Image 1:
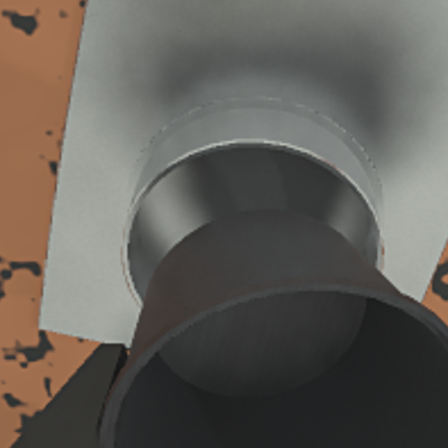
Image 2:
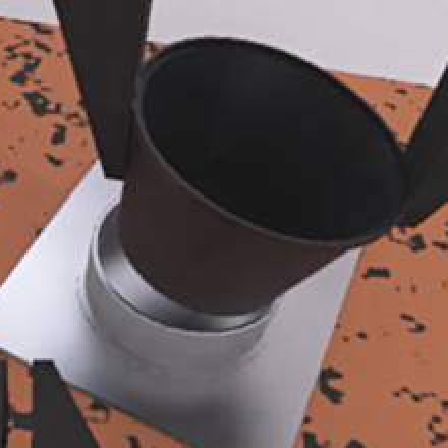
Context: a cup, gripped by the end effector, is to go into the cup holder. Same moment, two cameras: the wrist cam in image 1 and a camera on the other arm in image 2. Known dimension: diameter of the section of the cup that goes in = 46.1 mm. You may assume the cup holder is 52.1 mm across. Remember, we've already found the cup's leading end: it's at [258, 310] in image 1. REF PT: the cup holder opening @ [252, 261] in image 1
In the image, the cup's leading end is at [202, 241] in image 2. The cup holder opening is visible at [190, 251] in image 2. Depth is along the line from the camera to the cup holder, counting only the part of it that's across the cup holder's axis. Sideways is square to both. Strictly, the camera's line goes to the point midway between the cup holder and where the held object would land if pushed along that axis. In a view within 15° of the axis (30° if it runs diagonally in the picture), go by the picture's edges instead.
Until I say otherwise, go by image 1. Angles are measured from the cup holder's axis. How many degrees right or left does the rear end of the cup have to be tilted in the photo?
9° left.

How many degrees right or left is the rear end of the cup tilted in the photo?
9° right.

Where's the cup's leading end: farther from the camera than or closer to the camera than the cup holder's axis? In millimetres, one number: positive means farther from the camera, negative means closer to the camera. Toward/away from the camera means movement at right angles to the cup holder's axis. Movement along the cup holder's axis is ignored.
5.1

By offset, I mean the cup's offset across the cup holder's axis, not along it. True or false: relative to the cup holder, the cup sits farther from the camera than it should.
True
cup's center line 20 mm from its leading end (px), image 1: [275, 373]
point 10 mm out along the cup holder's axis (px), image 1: [251, 288]
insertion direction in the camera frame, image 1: [-0.05, -0.53, 0.85]
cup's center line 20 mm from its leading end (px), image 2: [235, 189]
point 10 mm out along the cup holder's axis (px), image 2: [198, 227]
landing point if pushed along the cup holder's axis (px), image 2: [192, 266]
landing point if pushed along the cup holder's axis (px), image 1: [258, 282]

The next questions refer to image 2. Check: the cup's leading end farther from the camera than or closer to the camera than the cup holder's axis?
closer

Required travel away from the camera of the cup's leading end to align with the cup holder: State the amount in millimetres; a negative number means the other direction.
5.0
